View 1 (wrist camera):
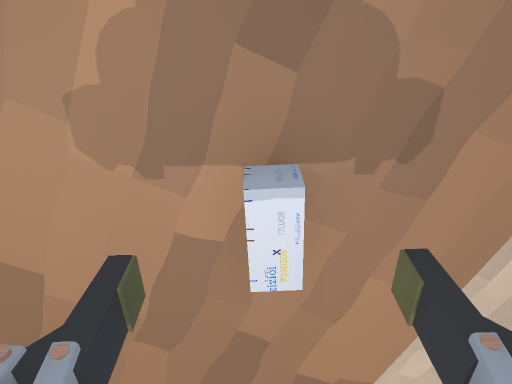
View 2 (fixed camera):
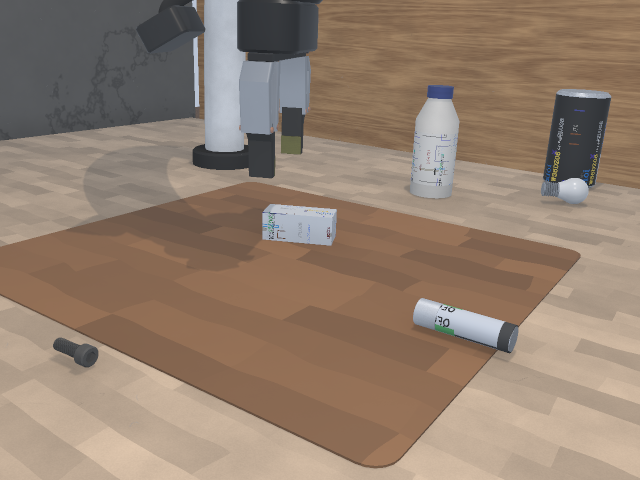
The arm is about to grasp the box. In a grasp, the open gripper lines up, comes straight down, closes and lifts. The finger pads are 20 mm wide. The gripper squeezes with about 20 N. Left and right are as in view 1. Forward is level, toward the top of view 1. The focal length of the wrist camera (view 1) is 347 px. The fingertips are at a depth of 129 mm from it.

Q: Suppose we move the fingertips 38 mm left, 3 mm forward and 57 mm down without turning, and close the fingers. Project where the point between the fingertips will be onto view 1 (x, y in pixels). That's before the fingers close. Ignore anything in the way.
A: [188, 192]

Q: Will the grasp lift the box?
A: No.
